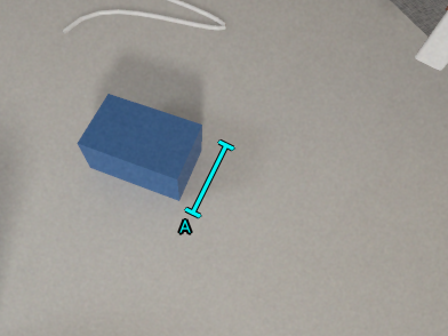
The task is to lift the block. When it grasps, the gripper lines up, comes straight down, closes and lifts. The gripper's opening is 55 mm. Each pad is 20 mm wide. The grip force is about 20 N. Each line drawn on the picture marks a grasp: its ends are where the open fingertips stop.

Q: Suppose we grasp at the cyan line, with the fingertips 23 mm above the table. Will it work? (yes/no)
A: no
